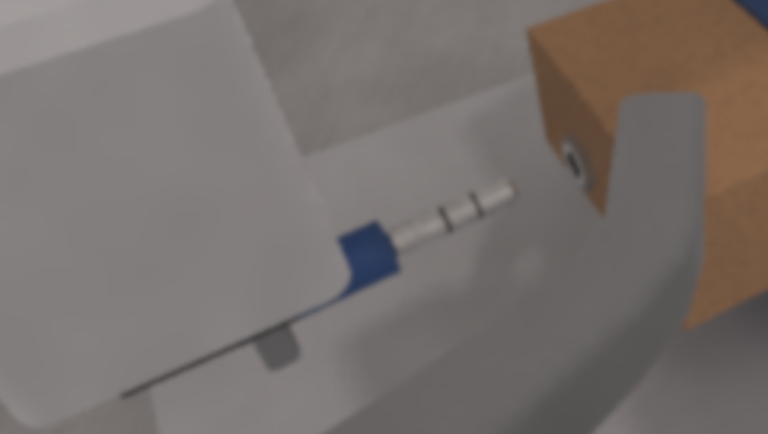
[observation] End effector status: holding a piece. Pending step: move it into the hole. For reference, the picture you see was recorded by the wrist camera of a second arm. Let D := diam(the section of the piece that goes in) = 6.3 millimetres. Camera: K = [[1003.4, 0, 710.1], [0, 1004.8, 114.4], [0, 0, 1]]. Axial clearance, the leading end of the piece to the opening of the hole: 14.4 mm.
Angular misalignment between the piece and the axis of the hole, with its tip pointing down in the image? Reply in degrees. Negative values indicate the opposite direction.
-2

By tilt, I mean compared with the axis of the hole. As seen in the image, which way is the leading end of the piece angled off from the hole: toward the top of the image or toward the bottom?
top

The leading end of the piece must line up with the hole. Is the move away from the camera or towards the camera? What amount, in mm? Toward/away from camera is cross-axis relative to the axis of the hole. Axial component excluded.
Unclear from this view: probably between 7.0 mm towards and 6.0 mm away. A closer look or another angle would help.
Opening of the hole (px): (574, 165)
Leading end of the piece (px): (513, 188)
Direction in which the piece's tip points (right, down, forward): [0.82, -0.38, 0.42]
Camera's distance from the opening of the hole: 23.5 cm
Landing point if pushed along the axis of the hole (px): (570, 165)
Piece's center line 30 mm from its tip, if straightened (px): (385, 241)
